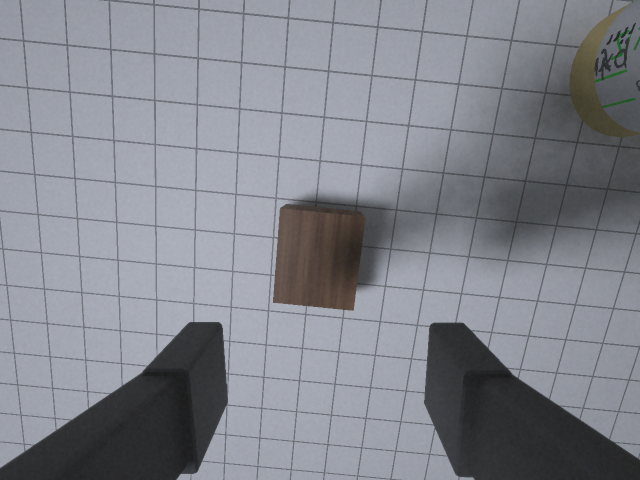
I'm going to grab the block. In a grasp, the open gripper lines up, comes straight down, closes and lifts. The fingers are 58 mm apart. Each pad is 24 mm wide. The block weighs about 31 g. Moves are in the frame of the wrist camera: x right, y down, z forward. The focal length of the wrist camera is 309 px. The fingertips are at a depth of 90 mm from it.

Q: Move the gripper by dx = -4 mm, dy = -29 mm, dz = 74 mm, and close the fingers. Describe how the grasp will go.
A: It's held firmly, and lifts cleanly.

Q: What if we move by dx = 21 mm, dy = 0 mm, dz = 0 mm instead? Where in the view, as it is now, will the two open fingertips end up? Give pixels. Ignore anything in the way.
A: [297, 363] and [498, 364]

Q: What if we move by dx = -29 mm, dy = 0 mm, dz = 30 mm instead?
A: [174, 333] and [324, 333]
